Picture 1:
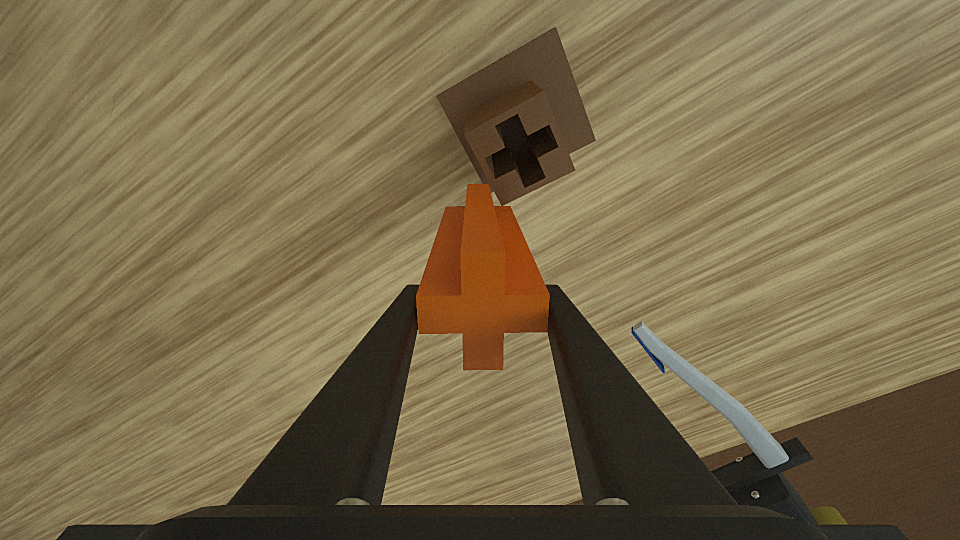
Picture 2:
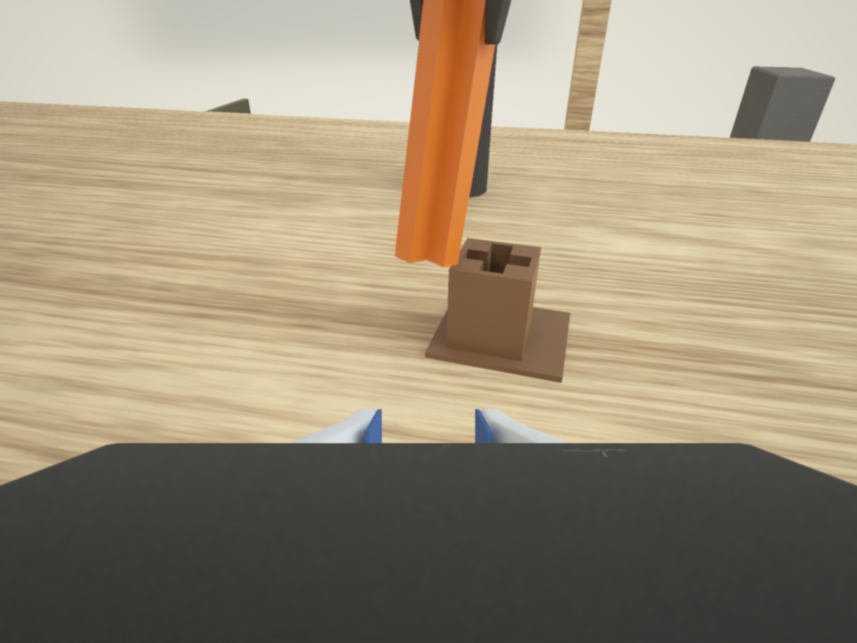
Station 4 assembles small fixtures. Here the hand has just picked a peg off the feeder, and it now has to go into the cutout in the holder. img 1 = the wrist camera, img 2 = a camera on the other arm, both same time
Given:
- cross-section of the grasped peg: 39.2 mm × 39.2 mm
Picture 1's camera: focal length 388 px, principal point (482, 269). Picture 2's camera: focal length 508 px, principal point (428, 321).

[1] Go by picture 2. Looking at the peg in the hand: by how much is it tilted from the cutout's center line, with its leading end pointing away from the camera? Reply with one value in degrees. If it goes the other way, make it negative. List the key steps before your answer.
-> Leading end at (425, 255)
50 mm back along its center line: (438, 168)
If it were straight, that would be at (426, 170)
The difference has a component of 3.8 px farther from the camera
At about 0.54 px/mm, that's 3.8 / 0.54 = 7.0 mm
Its back end leans asin(7.0 / 50) = 8° that way, so its leading end points closer to the camera
Final answer: -8

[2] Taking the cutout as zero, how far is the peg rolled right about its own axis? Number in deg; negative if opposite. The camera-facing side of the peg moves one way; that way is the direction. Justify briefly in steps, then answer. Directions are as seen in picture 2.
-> Across its leading end, its midline runs from (403, 245) to (450, 265)
Matched to the cutout, that would run from (394, 248) to (457, 262)
So it's rolled about 27° left
Final answer: -27

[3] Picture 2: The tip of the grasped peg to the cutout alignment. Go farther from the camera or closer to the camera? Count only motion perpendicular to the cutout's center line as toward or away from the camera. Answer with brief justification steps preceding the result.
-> Picture 2: leading end at (425, 255), cutout at (497, 257)
Picture 1: leading end at (478, 216), cutout at (521, 152)
Let g be the gap along the axis, d the offset away from picture 2's camera, and s the offset to the right in picture 2
s ≈ -42.9 mm
In picture 2 it looks -1.6 mm out along the axis: 0.9 g + 0.42 d + 0.03 s = -1.6
In picture 1 it looks 23.7 mm out along the axis: 0.27 g - 0.93 d - 0.24 s = 23.7
Solving: g = 5.6 mm, d = -12.8 mm
Final answer: farther

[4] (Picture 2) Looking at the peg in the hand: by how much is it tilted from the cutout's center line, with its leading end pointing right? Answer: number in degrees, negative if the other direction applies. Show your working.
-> Leading end at (425, 255)
50 mm back along its center line: (438, 168)
If it were straight, that would be at (426, 170)
The difference has a component of 10.7 px right
At about 1.83 px/mm, that's 10.7 / 1.83 = 5.8 mm
Its back end leans asin(5.8 / 50) = 7° that way, so its leading end points left
Final answer: -7

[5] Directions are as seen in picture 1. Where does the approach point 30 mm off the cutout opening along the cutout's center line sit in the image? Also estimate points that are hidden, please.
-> (527, 168)

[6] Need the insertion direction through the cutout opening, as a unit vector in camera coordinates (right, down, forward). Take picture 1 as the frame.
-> [-0.02, -0.52, 0.86]

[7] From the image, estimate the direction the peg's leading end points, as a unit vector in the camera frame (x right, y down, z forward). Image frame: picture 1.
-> [-0.02, -0.35, 0.94]

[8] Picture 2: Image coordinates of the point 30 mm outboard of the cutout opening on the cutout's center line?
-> (501, 210)

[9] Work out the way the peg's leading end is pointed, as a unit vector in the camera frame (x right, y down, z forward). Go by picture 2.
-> [-0.14, 0.90, 0.42]

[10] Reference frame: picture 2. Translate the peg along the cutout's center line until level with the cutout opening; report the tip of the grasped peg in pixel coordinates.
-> (425, 263)

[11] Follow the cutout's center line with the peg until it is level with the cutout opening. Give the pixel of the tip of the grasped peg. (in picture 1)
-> (478, 212)
